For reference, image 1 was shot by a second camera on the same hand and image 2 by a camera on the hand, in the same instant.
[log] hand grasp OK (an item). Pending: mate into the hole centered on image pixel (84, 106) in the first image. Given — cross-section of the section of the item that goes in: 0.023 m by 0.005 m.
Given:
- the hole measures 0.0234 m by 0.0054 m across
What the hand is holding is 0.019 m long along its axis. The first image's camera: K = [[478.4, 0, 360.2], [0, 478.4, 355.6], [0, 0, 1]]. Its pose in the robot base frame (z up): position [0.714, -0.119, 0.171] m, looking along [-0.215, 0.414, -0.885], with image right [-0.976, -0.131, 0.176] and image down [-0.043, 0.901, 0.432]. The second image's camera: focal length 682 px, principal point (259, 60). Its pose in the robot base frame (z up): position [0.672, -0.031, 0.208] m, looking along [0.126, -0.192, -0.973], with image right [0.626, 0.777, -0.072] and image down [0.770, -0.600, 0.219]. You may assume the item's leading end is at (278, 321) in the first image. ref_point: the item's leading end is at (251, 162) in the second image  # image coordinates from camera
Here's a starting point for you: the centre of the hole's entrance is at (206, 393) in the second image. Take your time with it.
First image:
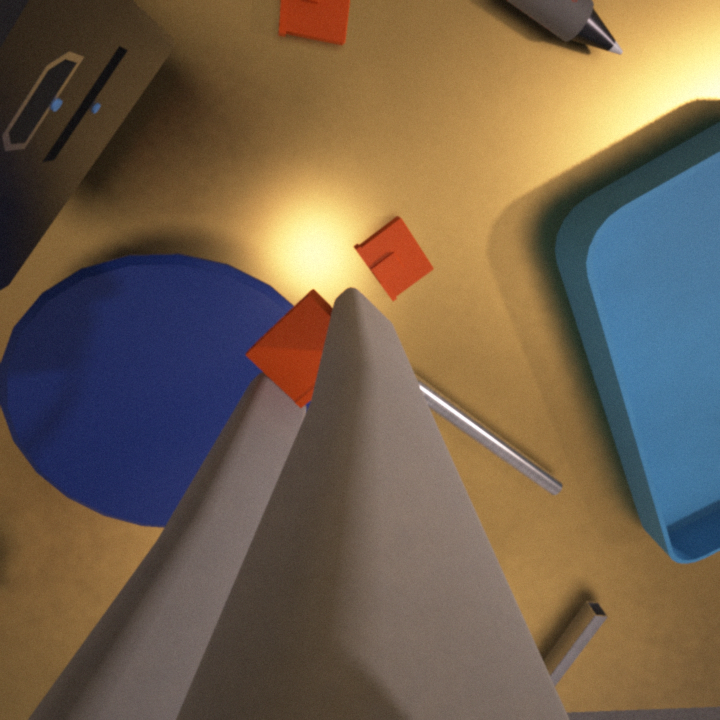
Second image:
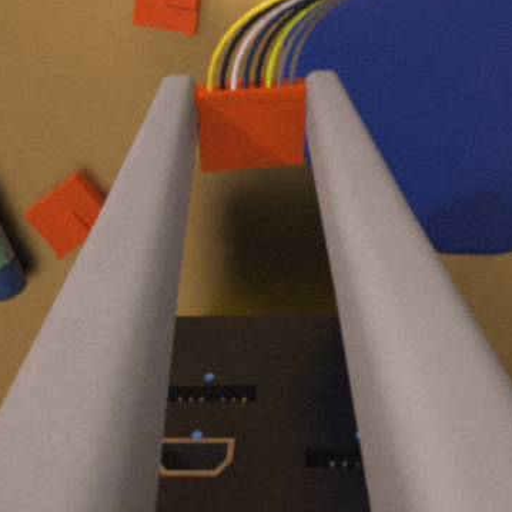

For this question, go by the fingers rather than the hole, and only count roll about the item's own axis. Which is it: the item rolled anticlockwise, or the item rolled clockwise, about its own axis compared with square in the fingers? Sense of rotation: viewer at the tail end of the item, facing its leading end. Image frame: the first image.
Anticlockwise
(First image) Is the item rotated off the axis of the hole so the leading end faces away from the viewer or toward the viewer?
Away
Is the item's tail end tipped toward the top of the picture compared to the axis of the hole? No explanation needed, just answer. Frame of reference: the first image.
No
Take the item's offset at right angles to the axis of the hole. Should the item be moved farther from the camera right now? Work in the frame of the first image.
No
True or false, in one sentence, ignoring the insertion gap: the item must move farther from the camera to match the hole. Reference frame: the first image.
False, it must not move farther from the camera.
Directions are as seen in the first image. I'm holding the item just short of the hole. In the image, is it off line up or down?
down
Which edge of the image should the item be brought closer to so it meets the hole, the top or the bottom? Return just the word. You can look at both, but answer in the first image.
top
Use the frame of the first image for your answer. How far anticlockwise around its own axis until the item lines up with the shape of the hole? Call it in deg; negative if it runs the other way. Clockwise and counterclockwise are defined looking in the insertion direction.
-12
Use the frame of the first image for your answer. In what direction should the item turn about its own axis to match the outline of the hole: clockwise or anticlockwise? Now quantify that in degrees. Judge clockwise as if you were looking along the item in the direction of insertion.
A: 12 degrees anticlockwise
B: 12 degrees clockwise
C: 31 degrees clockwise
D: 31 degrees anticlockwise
B
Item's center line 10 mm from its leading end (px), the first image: (307, 350)
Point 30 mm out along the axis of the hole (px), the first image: (231, 224)
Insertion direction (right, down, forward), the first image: [-0.72, -0.56, -0.42]
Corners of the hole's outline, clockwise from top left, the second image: (158, 386), (257, 385), (255, 401), (153, 402)
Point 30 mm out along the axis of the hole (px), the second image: (195, 275)
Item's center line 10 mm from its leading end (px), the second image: (251, 124)
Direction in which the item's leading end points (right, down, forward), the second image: [0.00, 0.90, 0.44]
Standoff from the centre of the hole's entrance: 52.3 mm
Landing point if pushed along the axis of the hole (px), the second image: (265, 365)
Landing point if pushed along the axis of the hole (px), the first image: (64, 163)
